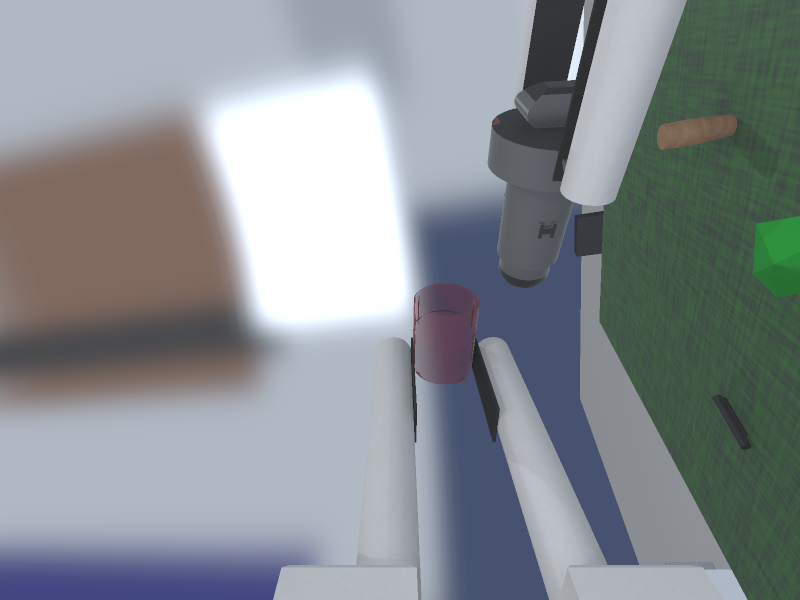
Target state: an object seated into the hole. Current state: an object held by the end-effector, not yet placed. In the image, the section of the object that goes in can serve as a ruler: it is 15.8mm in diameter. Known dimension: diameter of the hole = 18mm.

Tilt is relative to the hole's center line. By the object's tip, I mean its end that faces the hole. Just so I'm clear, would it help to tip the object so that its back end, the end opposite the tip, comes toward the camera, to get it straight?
No
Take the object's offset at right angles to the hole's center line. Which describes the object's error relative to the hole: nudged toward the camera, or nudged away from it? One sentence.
It's nudged away from the camera.
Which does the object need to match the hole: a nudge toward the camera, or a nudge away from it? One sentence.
It needs a nudge toward the camera.
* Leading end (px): [522, 274]
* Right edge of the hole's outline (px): [475, 302]
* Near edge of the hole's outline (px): [442, 314]
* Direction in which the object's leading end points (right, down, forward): [0.03, 0.73, 0.68]
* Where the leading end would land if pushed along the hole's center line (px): [519, 285]
